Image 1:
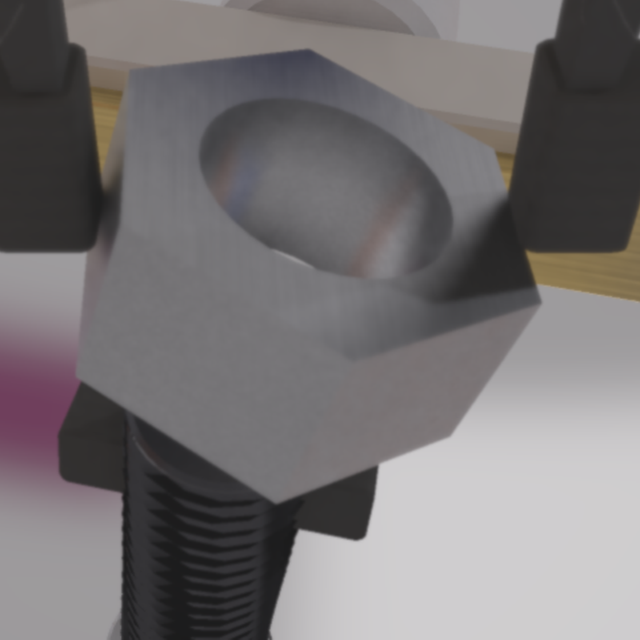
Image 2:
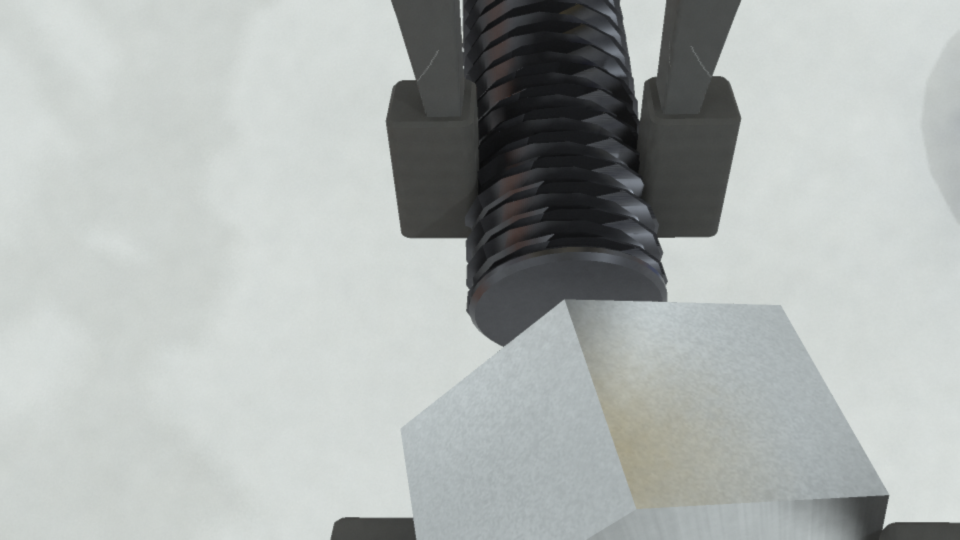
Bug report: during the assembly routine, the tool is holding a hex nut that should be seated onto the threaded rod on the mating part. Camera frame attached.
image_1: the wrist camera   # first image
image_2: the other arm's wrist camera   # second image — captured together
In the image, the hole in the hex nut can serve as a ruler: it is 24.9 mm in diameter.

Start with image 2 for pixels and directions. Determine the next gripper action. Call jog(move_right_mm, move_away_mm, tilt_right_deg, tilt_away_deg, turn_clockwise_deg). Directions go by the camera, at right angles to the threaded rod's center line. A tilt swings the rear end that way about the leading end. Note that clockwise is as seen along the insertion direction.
jog(-2.8, 0.4, -11, 8, 0)
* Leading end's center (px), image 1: (263, 326)
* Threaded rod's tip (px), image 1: (226, 398)
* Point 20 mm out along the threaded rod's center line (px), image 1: (240, 290)
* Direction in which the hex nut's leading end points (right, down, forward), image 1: [-0.27, 0.69, 0.67]
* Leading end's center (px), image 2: (604, 421)
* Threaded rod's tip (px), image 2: (568, 312)
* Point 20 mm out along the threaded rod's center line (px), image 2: (583, 479)
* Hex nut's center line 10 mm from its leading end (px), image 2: (633, 506)
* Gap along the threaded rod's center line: 14.0 mm
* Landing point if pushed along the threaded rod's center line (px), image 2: (592, 309)
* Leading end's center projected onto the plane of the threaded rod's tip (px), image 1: (250, 398)
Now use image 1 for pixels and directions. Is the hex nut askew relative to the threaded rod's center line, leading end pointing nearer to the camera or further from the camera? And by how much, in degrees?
Nearer, 8°
